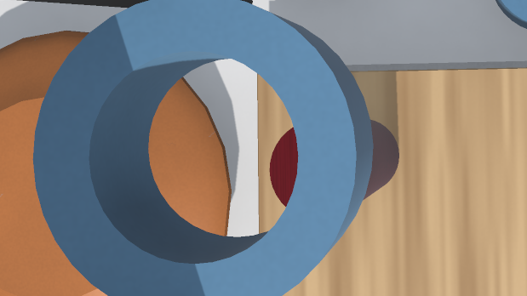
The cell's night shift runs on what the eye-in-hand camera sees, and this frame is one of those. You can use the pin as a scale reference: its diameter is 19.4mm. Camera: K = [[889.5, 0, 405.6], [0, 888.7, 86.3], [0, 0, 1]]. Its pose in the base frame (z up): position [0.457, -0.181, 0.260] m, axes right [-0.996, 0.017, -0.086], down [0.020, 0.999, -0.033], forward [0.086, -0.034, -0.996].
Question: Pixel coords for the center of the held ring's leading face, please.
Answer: [235, 147]
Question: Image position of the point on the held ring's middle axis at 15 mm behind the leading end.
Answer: [200, 155]
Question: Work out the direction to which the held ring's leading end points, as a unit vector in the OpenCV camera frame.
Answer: [0.06, 0.01, 1.00]
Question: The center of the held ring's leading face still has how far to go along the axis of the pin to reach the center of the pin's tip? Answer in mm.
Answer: Hard to tell from nearly end-on: probably 50 to 69 mm. A look from the side would settle it.
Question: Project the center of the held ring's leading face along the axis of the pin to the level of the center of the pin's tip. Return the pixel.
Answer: [325, 136]
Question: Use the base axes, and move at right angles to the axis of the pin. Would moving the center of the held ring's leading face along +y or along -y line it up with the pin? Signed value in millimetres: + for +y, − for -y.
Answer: 6
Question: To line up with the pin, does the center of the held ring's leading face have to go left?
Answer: Yes
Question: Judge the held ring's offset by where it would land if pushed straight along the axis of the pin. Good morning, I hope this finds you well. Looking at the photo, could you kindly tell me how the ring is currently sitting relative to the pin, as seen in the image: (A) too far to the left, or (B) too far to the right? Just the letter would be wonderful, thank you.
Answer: B
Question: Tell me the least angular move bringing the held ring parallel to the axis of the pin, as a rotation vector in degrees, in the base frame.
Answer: [1, 1, 0]
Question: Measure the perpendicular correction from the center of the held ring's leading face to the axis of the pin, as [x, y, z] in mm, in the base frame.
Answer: [1.4, 6.5, 0.0]
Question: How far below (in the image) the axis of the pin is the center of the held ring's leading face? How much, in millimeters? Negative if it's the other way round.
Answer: -7
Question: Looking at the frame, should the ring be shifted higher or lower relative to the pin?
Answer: Lower
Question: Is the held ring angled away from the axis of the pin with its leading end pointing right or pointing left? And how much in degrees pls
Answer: Left, 1 degree
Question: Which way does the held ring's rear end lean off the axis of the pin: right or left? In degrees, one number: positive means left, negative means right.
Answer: -1
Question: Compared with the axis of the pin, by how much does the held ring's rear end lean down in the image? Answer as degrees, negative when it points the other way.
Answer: 1
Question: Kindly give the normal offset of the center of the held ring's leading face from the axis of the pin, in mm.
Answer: 7 mm
